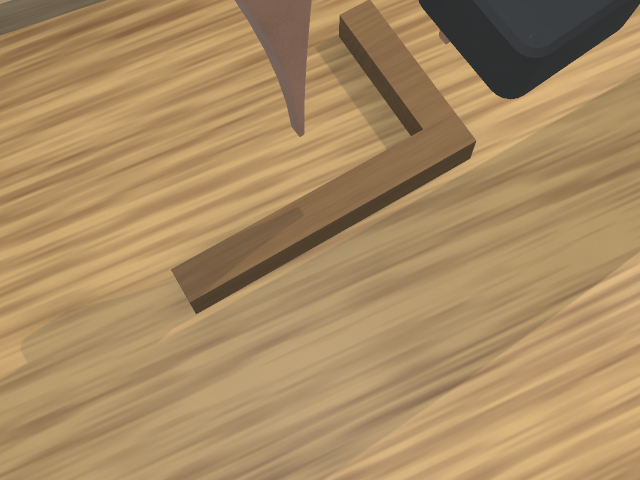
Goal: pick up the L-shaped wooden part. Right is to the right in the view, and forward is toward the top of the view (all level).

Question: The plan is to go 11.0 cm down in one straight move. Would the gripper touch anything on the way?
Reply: Yes.
